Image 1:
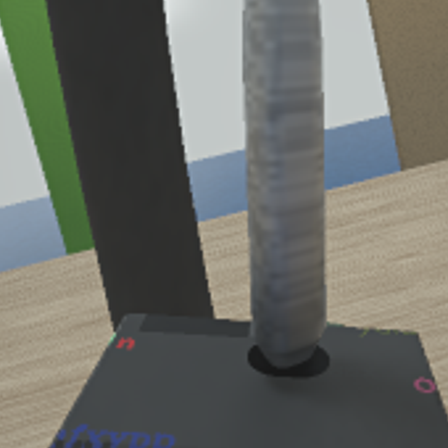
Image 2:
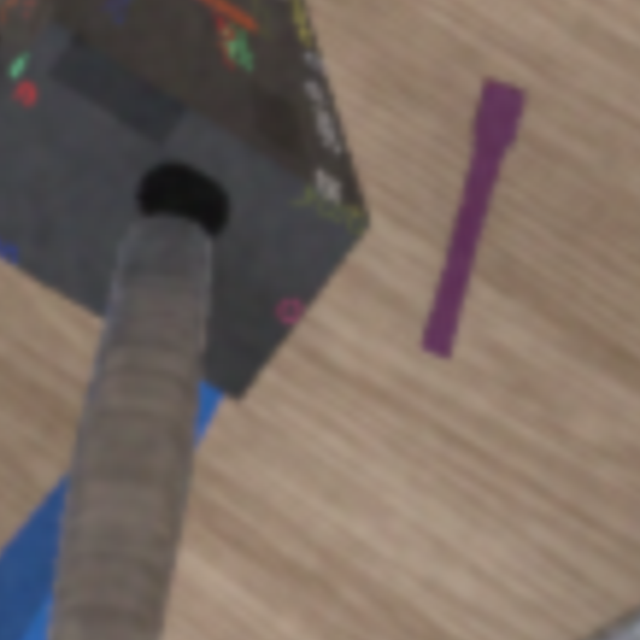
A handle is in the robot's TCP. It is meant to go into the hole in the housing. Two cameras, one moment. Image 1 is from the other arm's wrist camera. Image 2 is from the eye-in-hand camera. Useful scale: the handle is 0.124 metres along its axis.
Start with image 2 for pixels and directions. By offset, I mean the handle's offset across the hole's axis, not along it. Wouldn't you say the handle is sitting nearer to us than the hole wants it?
No
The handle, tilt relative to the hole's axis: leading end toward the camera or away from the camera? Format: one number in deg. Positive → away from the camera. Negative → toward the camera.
4.1
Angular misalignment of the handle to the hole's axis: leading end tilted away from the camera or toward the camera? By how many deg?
Away, 4.1 degrees
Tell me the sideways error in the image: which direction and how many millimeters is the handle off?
Left, 1.7 mm
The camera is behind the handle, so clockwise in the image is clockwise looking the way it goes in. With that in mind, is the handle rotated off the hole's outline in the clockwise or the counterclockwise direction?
It's rotated off in the counterclockwise direction.
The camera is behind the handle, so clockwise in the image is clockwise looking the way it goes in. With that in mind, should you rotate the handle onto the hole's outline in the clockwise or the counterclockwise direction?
Rotate it in the clockwise direction.
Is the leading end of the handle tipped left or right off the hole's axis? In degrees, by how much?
Right, 4.6 degrees
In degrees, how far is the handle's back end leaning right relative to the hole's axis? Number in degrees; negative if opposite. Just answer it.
-4.6
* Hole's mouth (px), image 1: [288, 357]
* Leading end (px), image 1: [290, 355]
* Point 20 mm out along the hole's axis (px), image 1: [301, 222]
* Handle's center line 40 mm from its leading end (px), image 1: [283, 58]
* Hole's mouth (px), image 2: [183, 202]
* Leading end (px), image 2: [169, 233]
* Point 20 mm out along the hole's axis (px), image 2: [186, 304]
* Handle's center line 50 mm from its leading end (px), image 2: [119, 543]
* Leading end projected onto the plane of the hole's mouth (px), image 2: [169, 223]
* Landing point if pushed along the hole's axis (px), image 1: [288, 371]
